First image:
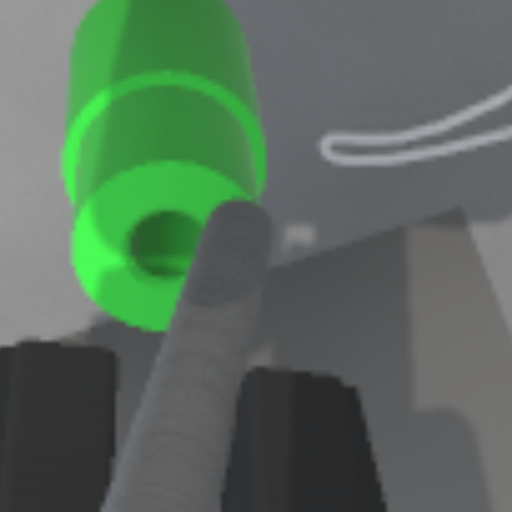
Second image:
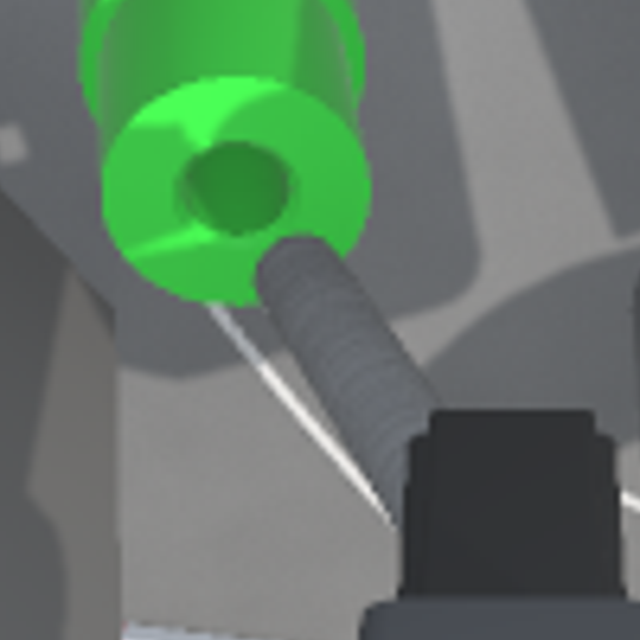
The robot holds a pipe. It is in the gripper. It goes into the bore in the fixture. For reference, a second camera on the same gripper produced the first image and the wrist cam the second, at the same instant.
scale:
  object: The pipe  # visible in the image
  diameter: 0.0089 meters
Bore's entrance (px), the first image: (169, 249)
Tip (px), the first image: (238, 232)
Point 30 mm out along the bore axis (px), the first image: (175, 377)
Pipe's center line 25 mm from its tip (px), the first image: (221, 293)
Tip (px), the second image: (298, 276)
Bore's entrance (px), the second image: (237, 196)
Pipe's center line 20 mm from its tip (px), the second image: (355, 365)
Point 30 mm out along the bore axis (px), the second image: (256, 391)
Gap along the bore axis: 0.0024 m
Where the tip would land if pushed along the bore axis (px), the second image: (296, 263)
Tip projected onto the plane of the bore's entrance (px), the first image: (237, 223)

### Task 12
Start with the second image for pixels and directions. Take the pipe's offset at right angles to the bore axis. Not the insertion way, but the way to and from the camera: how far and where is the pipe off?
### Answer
8.3 mm too far from the camera

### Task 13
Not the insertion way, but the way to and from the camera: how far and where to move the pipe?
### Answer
8.3 mm closer to the camera

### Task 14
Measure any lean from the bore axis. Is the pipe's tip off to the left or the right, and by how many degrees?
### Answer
The left, 11°

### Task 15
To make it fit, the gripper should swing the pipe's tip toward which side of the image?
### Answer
Right

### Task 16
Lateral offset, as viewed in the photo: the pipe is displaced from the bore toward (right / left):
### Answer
Right

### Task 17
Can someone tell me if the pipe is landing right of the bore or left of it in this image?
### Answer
It's landing right of it.

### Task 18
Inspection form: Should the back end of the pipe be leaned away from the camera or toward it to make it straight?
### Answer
The back end should be leaned 10° away from the camera.

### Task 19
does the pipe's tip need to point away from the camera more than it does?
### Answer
no

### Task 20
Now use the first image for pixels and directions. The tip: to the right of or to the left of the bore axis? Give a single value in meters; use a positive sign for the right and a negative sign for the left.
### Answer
0.0092

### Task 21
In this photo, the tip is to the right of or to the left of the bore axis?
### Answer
Right
